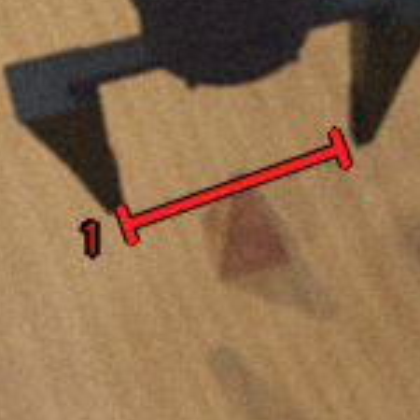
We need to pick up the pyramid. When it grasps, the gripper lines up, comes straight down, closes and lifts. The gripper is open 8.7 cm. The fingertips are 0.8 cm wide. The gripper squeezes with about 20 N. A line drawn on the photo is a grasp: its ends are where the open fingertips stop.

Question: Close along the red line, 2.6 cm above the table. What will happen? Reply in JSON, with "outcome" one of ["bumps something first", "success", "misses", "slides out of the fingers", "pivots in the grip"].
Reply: {"outcome": "success"}
